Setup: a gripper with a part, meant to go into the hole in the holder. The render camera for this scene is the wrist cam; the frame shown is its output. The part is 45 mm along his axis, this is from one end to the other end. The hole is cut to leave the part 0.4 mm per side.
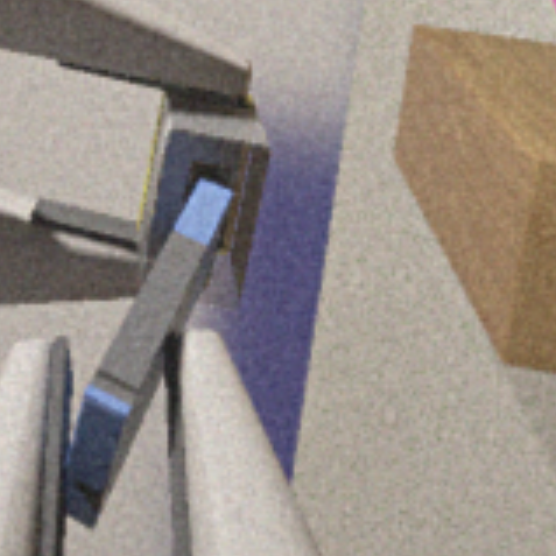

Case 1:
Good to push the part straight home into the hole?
No. Swing the part's tail end 20° right and 2° toward the camera, pivoting on its tip. Roll it 4° counterclockwise, as seen from its tail end. Then guide it straight in.
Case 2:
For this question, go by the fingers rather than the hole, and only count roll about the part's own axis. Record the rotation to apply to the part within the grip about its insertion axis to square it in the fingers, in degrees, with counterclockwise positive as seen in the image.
+19°
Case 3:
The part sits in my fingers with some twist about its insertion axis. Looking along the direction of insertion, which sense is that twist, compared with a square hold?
Clockwise
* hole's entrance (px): (203, 220)
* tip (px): (204, 228)
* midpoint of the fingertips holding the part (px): (117, 352)
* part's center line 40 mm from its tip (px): (106, 427)
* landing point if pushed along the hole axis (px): (203, 222)
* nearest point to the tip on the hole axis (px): (204, 227)
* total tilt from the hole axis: 20°
